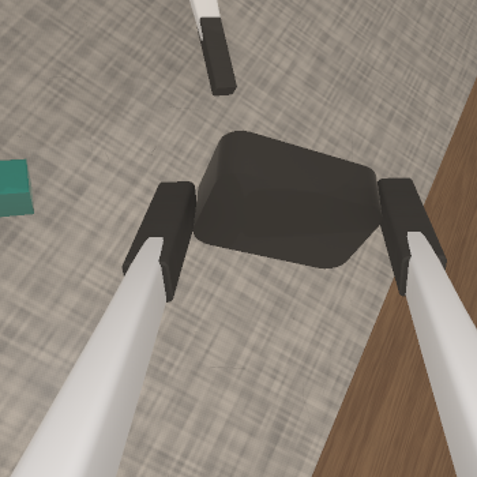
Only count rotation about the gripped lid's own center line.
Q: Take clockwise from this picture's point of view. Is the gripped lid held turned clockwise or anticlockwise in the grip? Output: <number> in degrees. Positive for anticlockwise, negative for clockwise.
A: -24
